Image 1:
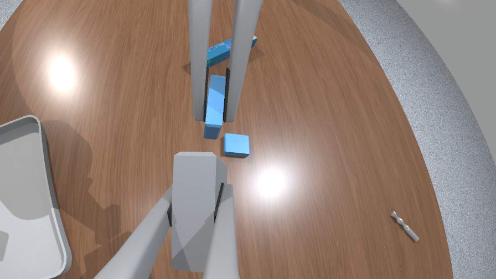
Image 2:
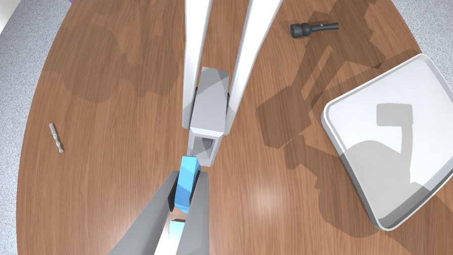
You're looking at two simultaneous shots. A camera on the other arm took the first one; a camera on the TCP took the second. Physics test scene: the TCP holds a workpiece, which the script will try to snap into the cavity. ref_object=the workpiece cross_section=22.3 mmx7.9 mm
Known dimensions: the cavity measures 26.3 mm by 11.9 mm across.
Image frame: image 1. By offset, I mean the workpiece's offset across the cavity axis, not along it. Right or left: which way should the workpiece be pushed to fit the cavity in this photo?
It should be pushed to the left.

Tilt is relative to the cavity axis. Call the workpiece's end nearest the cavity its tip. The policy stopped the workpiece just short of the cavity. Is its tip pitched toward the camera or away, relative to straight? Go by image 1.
Its tip is pitched toward the camera.

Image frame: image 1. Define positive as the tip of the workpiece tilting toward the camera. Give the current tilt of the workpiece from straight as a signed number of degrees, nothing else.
4

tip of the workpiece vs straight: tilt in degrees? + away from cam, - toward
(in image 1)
-4°

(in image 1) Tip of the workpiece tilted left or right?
Left

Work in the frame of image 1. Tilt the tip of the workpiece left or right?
Right

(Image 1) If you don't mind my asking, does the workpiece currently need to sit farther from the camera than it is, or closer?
farther

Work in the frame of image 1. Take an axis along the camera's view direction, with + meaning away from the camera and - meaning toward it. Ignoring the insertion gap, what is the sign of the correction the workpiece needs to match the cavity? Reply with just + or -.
+
